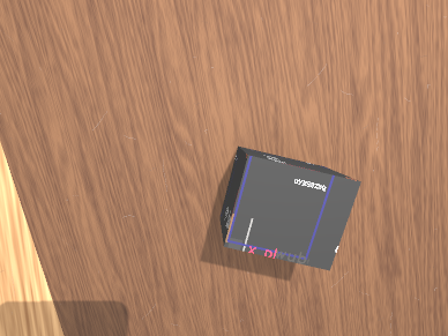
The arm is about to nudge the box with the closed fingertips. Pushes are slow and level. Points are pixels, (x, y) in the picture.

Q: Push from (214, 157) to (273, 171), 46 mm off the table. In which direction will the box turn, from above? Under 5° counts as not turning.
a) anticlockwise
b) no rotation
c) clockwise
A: c
